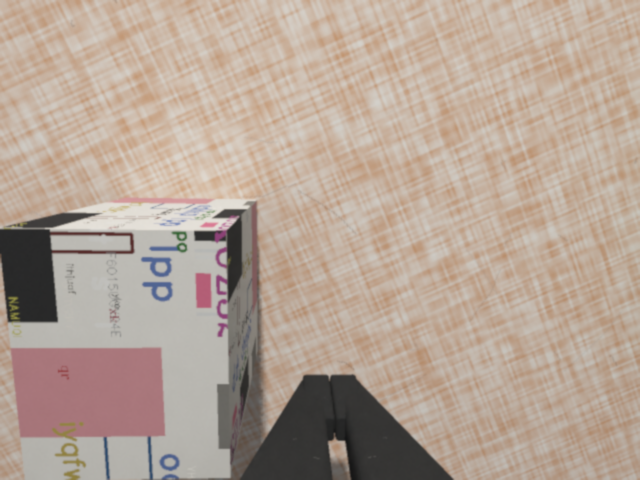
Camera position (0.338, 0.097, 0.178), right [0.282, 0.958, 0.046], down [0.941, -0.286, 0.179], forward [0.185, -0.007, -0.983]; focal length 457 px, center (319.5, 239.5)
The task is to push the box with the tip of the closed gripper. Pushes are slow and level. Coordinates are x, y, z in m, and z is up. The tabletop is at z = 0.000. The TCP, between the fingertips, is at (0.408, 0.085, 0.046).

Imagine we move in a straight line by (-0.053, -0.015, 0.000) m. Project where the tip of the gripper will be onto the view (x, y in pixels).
(229, 239)

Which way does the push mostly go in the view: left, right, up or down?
up

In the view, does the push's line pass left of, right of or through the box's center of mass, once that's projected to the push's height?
Right of it

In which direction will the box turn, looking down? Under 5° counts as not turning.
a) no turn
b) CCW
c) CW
b

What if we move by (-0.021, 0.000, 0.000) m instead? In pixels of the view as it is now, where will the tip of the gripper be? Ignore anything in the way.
(309, 322)
